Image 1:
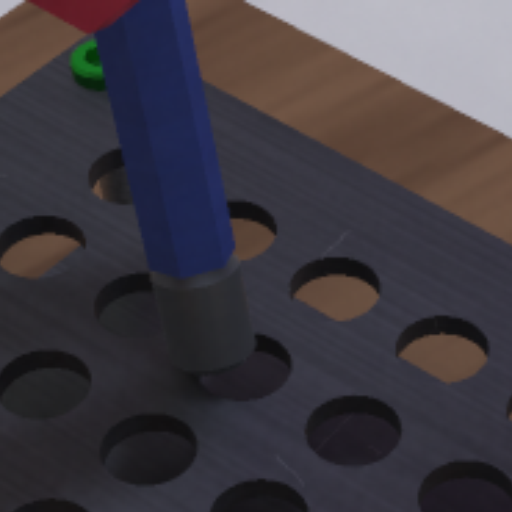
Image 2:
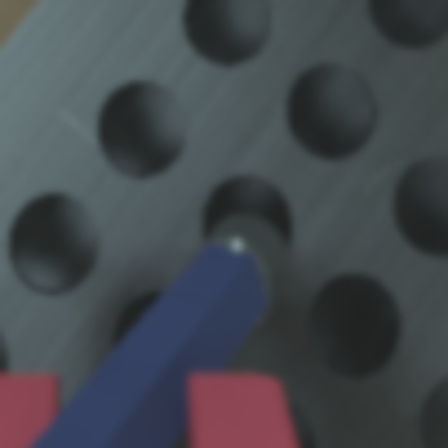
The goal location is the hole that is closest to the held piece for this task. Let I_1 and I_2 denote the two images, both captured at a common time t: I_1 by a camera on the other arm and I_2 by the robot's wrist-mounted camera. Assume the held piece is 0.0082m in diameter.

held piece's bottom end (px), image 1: x=214, y=359
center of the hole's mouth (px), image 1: x=244, y=366
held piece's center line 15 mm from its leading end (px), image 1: x=181, y=206
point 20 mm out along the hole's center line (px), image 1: x=222, y=196
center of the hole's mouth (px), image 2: x=246, y=225
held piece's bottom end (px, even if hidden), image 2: x=249, y=257
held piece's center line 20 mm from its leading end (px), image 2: x=196, y=326
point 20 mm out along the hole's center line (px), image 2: x=264, y=262
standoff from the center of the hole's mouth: 1 mm
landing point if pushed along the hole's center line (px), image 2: x=248, y=255
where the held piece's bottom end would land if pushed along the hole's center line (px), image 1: x=216, y=368

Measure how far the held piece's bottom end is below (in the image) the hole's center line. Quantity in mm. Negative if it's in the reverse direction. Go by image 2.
3

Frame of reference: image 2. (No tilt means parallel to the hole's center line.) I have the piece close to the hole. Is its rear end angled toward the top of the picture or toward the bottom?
Bottom

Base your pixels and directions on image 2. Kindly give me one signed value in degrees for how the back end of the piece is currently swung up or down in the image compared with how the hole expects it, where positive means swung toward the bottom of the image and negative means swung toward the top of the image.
+5.9°

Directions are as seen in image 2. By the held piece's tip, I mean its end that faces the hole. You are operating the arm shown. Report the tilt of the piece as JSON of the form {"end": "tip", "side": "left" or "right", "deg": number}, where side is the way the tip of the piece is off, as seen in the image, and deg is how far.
{"end": "tip", "side": "right", "deg": 17.1}

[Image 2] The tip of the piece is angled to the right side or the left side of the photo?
It is angled to the right side.

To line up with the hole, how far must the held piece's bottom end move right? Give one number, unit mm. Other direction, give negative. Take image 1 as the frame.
3

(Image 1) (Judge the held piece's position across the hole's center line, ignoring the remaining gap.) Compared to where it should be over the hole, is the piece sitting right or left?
left
